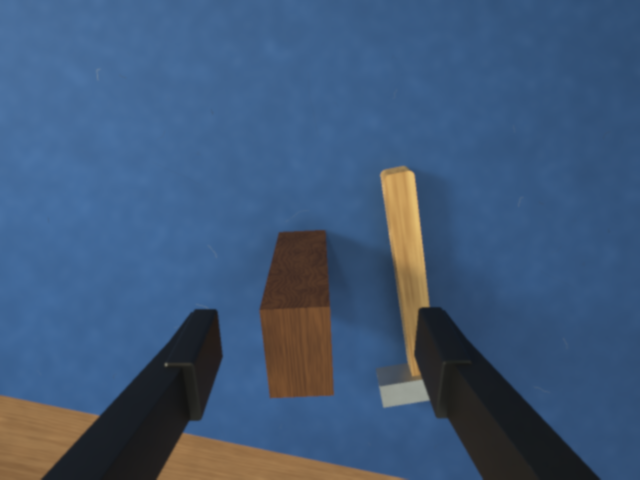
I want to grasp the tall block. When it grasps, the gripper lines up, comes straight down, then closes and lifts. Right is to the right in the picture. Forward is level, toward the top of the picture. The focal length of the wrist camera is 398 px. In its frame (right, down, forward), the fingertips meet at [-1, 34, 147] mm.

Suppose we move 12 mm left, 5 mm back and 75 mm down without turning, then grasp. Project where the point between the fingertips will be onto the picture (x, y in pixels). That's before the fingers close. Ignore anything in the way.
[295, 261]

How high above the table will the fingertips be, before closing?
75 mm

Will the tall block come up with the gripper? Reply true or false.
false

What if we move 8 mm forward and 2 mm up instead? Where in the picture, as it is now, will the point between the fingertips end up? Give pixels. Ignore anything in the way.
[318, 315]

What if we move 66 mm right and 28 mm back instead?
[484, 391]

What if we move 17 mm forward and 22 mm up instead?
[318, 328]

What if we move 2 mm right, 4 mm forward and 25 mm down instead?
[322, 289]
